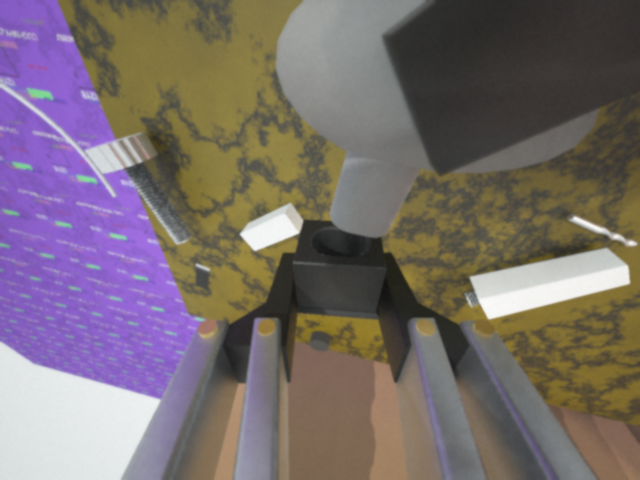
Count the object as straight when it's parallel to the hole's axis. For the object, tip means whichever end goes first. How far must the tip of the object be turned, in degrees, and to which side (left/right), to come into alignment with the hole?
12 degrees, right
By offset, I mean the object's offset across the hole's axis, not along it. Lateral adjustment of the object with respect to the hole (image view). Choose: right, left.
Left
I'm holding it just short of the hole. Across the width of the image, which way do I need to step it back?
To the left.
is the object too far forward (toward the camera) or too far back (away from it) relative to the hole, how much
too far forward, 1.8 mm
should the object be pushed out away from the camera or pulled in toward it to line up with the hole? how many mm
pushed out away from the camera, 1.8 mm
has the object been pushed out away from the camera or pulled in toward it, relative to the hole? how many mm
pulled in toward the camera, 1.8 mm
